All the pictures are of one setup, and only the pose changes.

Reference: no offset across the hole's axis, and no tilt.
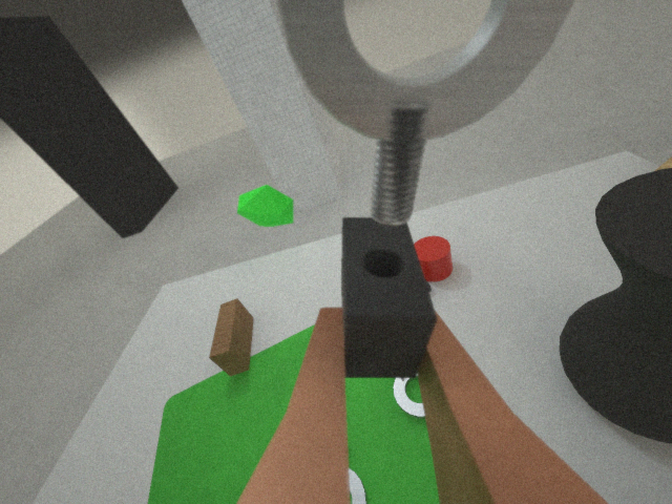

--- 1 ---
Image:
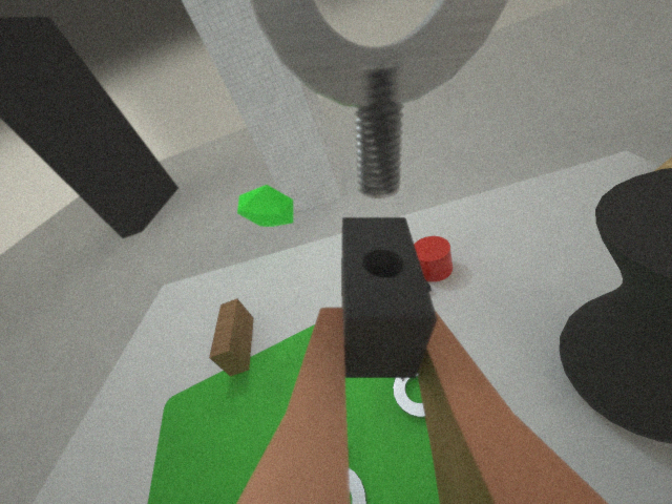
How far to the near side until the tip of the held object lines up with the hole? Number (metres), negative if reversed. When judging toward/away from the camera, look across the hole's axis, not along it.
0.0022
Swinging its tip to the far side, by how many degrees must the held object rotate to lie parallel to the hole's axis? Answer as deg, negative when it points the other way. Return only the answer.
5
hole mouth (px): (383, 262)

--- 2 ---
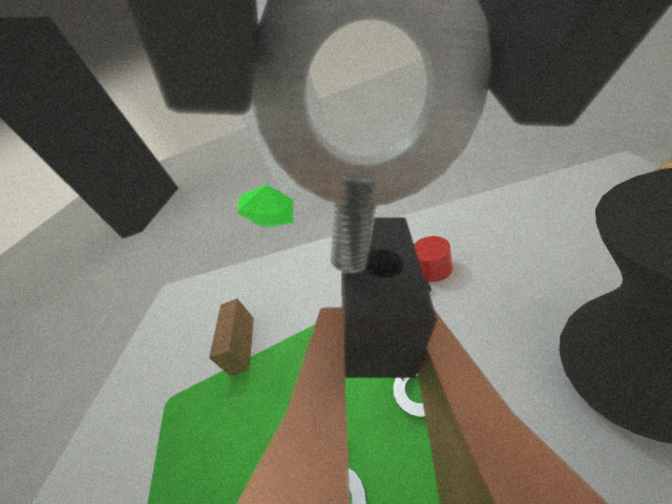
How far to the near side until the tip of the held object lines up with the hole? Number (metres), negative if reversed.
-0.0017
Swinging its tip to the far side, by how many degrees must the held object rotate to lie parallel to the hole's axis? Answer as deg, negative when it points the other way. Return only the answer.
6
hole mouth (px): (383, 262)

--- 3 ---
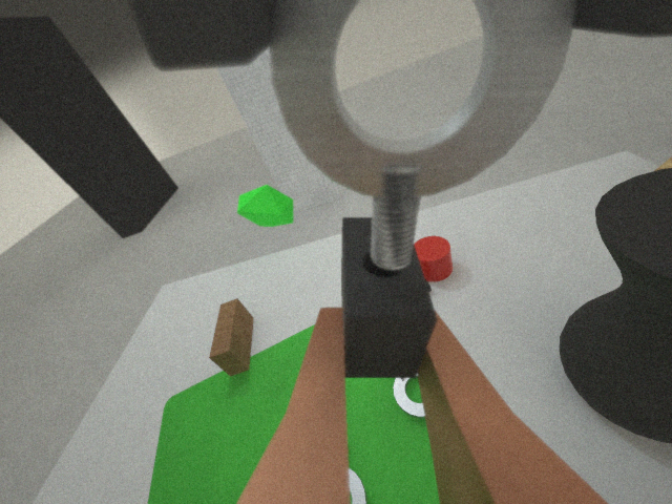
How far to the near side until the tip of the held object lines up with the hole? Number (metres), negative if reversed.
-0.0034
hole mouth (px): (383, 262)

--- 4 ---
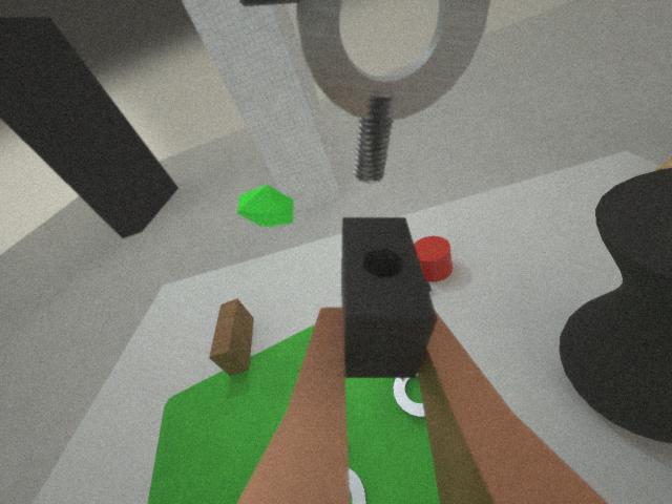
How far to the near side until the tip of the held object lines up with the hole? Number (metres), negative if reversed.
0.0224
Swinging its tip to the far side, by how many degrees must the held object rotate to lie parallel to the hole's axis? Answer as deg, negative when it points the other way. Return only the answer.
1
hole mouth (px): (383, 262)

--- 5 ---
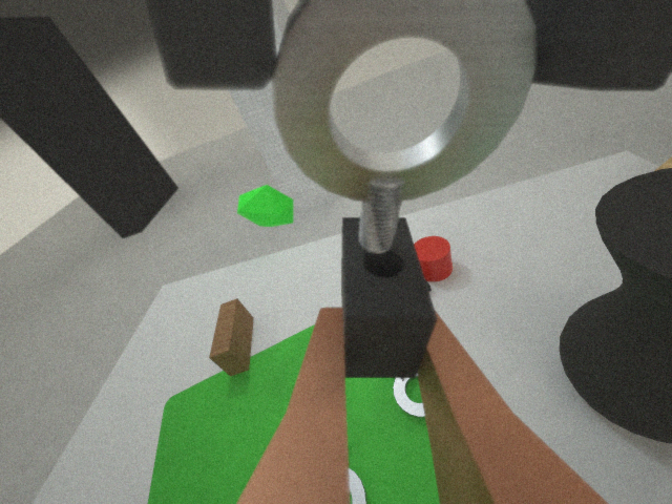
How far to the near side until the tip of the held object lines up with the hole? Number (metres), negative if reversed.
0.0062
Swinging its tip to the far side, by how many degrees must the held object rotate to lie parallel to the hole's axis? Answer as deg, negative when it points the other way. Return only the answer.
-14
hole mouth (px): (383, 262)
